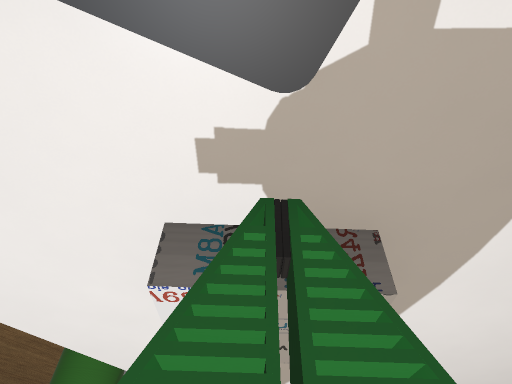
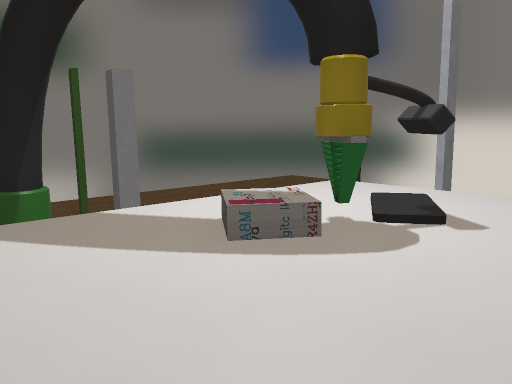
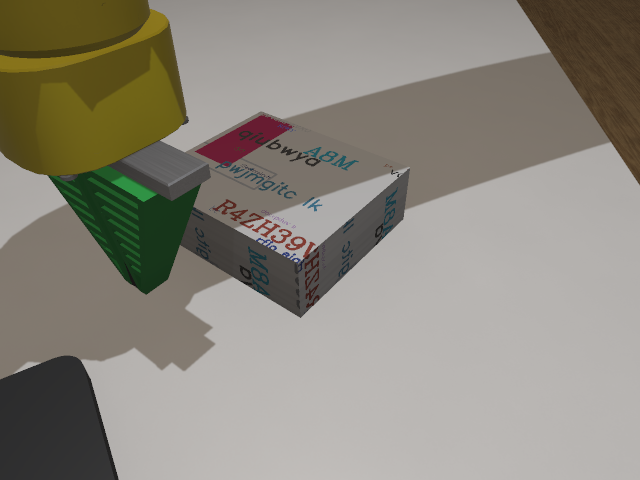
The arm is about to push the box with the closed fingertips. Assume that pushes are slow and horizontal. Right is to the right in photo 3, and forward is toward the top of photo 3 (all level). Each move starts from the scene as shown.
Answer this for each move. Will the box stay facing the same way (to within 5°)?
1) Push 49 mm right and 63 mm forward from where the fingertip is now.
Yes
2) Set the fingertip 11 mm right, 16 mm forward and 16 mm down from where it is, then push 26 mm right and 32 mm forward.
Yes
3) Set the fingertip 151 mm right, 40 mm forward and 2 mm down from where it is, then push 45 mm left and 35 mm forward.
No
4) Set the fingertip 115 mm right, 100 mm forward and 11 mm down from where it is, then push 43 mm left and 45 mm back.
No
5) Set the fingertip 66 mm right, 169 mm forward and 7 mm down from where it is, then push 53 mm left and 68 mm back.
No
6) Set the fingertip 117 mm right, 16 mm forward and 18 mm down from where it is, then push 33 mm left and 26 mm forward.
Yes
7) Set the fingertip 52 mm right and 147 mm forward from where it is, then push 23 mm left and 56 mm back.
No
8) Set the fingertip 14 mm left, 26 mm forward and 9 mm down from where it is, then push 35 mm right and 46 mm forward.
No
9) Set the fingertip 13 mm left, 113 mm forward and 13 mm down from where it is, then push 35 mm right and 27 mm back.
Yes
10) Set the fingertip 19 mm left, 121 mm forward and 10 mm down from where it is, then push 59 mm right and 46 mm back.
Yes
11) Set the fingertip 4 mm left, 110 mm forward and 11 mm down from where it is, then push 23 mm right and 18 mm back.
Yes
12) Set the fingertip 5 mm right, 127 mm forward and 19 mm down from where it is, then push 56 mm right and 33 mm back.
No
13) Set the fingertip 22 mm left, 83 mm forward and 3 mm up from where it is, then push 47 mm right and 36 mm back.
No
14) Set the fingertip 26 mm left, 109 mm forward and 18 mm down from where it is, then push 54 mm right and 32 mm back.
Yes
